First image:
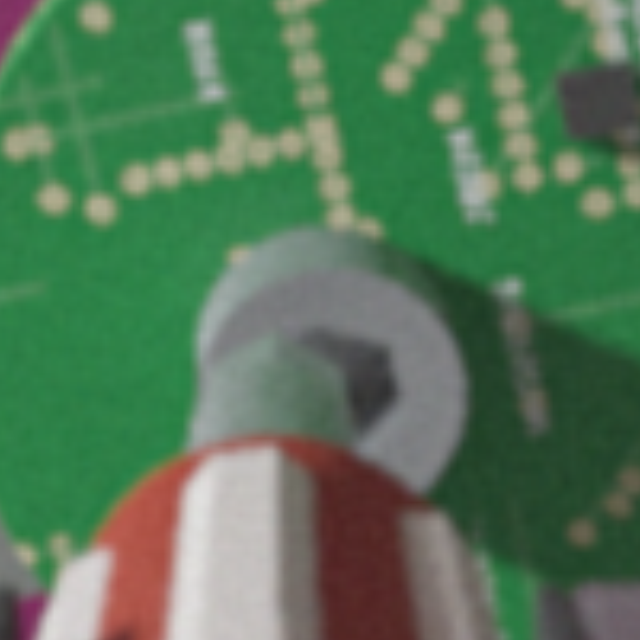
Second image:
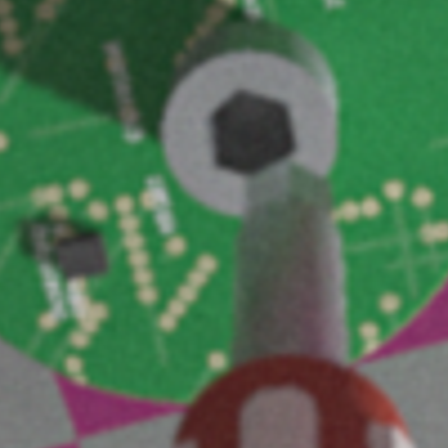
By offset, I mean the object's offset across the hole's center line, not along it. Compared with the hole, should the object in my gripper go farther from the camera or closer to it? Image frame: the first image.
It should go farther from the camera.

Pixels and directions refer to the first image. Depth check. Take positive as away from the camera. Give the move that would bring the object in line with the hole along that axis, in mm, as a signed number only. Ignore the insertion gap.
+3

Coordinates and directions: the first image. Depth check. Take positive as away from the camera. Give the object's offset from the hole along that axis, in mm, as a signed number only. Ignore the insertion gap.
-3

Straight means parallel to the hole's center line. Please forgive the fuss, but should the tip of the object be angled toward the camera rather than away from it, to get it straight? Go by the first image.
Yes

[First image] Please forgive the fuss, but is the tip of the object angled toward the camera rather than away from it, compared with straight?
No

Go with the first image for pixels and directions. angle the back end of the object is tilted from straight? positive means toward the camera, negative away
+4°

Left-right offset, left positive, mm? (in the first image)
4 mm

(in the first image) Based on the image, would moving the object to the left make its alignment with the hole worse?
Yes

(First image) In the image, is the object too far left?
Yes

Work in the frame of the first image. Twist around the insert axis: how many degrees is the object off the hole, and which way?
13°, clockwise

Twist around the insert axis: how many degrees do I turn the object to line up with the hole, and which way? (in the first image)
13°, counterclockwise

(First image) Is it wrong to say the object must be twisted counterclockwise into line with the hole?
No
